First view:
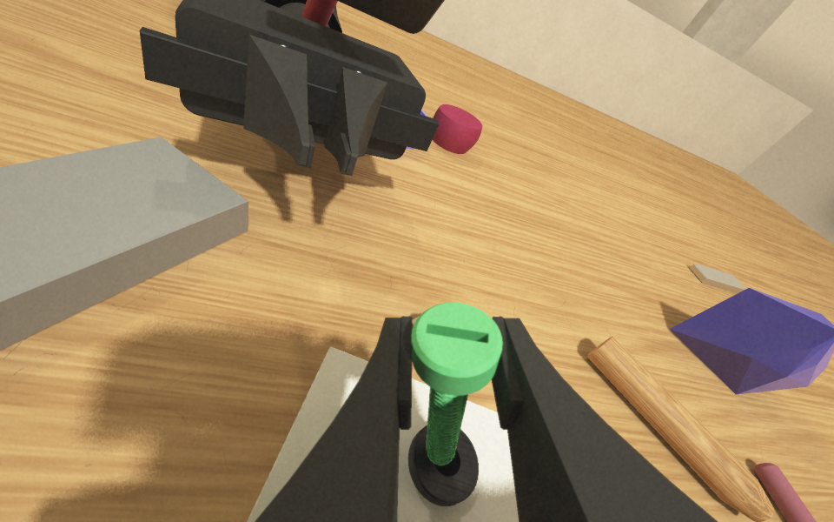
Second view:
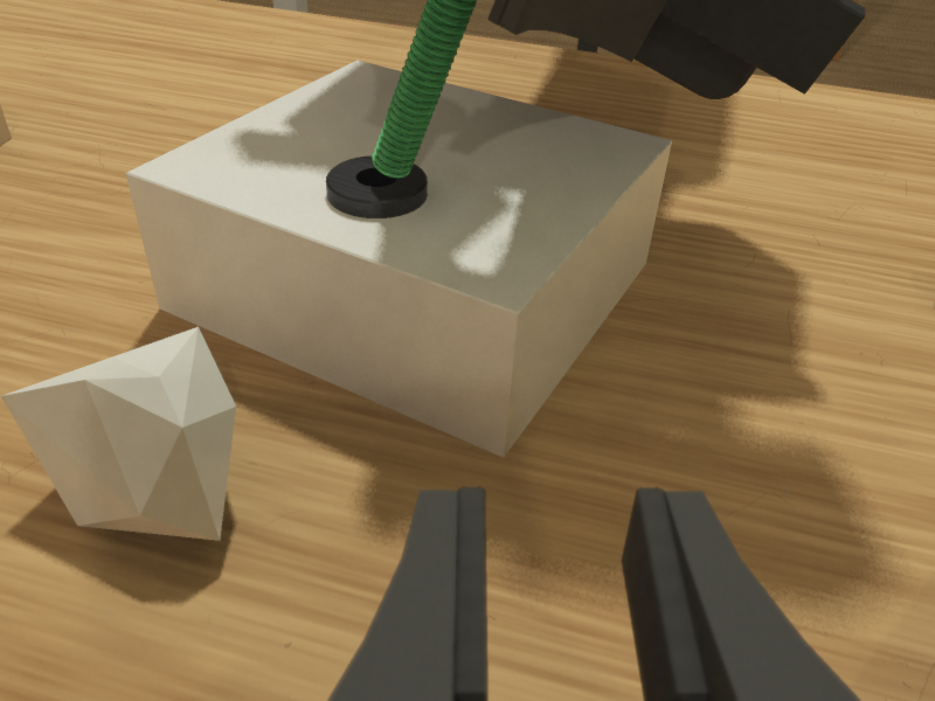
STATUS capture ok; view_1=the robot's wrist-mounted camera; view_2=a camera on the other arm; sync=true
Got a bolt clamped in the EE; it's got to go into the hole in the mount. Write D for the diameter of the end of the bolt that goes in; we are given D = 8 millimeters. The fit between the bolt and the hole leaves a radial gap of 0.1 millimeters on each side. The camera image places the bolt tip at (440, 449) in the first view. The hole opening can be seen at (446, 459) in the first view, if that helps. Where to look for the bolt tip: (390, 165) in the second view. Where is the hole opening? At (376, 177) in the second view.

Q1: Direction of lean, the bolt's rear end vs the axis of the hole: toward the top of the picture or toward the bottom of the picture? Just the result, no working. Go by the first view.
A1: Up
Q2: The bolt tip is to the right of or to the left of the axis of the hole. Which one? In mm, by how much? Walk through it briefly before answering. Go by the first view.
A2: Leading end at (440, 449), hole at (446, 459)
Gap along the axis ≈ 3.6 mm
Pushed straight in, it lands at (435, 453)
Its miss has a component of 11.6 px to the left
Scale that way ≈ 3.35 px/mm
Offset = 11.6 / 3.35 = 3.5 mm
Answer: Left, 3.5 mm
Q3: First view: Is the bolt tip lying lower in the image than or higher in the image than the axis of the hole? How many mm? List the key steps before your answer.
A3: Leading end at (440, 449), hole at (446, 459)
Gap along the axis ≈ 3.6 mm
Pushed straight in, it lands at (435, 453)
Its miss has a component of 4.0 px toward the top of the picture
Scale that way ≈ 4.09 px/mm
Offset = 4.0 / 4.09 = 1.0 mm
Answer: Higher, 1.0 mm
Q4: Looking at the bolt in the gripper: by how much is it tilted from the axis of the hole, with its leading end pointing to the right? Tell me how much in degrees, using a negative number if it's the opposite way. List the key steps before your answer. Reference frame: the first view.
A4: Leading end at (440, 449)
50 mm back along its center line: (456, 336)
If it were straight, that would be at (559, 361)
The difference has a component of 91.7 px to the left
At about 5.25 px/mm, that's 91.7 / 5.25 = 17.5 mm
Its rear end leans asin(17.5 / 50) = 20° that way, so its leading end points to the right
Answer: 20
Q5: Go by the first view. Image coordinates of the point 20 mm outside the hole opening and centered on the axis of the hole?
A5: (482, 435)
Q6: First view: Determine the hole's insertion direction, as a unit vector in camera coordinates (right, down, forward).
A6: [-0.36, 0.67, 0.65]
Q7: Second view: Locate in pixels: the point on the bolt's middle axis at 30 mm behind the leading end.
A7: (442, 26)
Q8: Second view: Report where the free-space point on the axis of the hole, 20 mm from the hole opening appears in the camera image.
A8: (373, 77)
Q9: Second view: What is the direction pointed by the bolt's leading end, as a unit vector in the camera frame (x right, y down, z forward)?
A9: [-0.36, 0.61, 0.70]
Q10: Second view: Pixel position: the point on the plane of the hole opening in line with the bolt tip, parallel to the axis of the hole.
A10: (391, 182)
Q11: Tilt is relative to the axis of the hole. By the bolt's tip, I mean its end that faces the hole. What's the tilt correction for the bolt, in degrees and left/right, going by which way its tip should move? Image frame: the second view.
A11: 17° right
